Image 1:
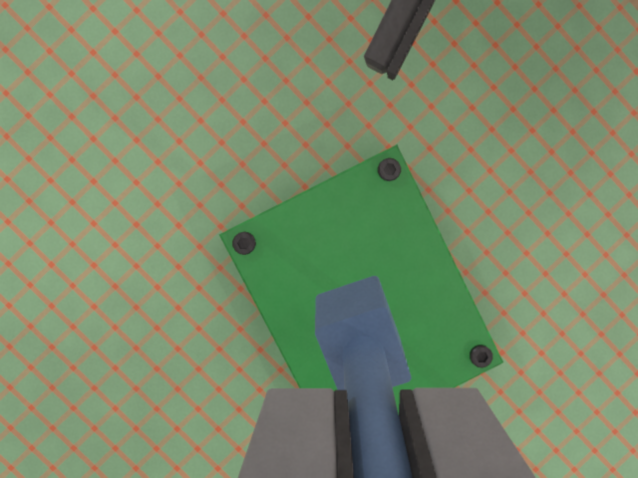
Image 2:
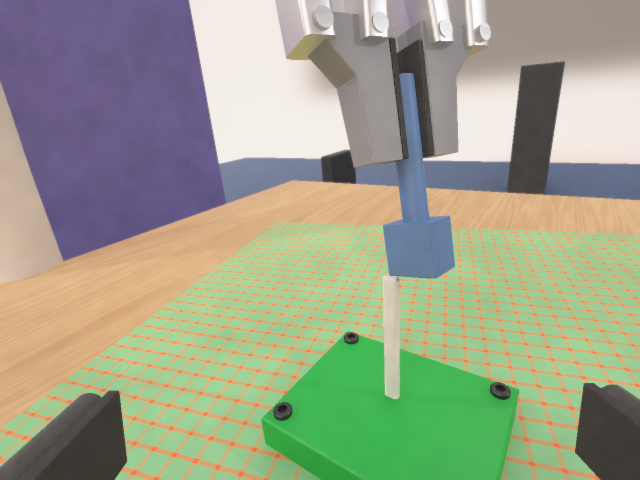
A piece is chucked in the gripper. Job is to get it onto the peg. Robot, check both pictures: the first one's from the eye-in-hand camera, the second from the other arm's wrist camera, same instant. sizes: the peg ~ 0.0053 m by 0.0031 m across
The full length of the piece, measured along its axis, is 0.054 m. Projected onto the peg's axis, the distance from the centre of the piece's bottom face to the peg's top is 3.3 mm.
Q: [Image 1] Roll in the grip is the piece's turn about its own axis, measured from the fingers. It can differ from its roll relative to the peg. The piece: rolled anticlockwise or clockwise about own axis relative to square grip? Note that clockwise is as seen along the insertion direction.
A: anticlockwise
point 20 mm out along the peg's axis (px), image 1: (398, 383)
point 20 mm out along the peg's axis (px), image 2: (390, 214)
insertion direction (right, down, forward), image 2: [0.07, 0.93, 0.36]
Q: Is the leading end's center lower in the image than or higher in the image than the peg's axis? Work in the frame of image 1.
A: higher
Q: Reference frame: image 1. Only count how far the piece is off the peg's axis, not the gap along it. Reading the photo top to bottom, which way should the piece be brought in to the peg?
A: Toward the bottom
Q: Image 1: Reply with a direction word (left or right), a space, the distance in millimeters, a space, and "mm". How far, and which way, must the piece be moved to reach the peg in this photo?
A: right 5.2 mm
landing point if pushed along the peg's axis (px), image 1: (356, 314)
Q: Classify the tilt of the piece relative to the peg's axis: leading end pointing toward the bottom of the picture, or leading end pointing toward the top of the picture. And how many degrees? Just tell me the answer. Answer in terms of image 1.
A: up, 13 deg
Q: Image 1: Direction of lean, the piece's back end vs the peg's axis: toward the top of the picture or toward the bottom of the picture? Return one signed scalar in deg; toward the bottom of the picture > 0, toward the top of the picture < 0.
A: 13
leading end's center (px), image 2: (422, 271)
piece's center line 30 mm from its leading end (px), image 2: (410, 168)
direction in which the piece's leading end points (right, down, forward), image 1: [-0.01, -0.30, 0.95]
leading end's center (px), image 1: (358, 318)
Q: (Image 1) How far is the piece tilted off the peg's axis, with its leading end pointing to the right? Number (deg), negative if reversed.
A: 2
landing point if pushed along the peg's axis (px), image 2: (421, 281)
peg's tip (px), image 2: (391, 276)
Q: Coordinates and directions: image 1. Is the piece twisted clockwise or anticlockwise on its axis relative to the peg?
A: clockwise
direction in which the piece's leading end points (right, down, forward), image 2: [0.15, 0.98, 0.14]
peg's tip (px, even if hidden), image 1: (381, 352)
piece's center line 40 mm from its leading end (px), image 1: (377, 449)
